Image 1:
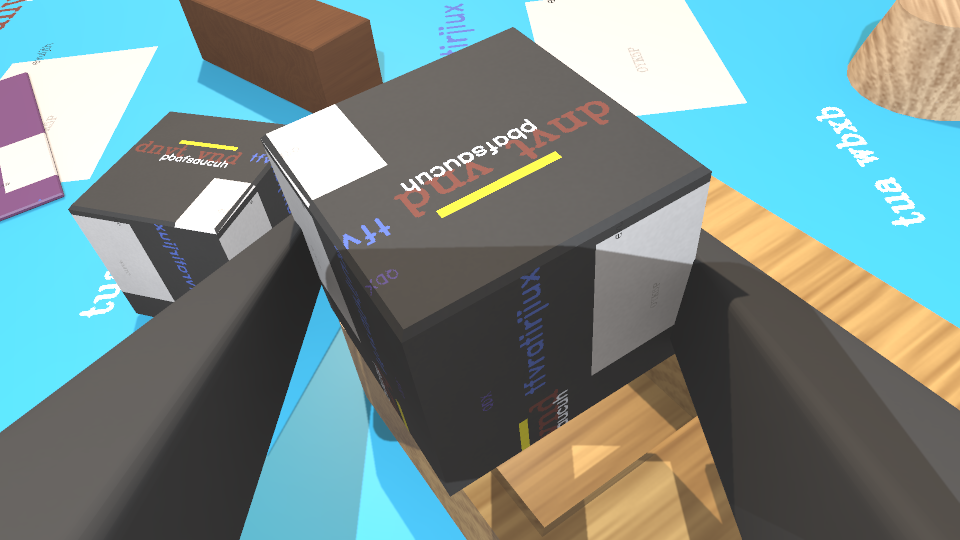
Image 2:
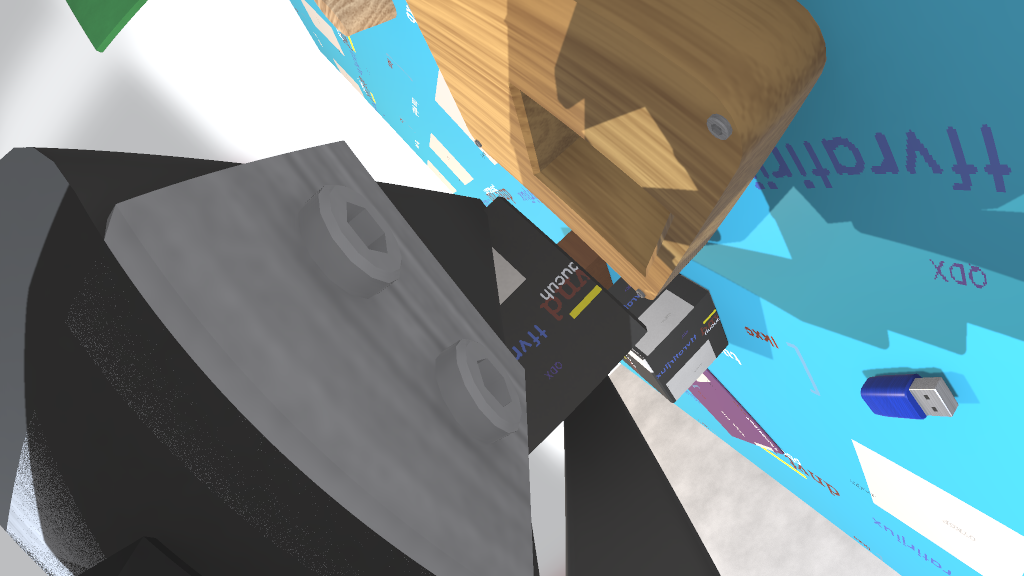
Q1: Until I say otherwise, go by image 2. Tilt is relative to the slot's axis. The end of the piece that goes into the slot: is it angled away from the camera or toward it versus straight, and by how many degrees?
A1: Away from the camera, 3°
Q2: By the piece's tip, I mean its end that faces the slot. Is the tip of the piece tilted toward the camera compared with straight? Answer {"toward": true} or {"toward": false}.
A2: {"toward": false}
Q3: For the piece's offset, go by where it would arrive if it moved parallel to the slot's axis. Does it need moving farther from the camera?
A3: Yes.
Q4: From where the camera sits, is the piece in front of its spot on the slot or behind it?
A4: in front
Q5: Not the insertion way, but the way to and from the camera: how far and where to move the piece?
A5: 4 mm farther from the camera
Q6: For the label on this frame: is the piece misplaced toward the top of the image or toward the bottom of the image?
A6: Bottom
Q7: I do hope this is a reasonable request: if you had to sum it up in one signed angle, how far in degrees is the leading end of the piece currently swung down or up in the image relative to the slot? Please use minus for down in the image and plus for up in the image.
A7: +2°
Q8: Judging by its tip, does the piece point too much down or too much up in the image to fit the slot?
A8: up
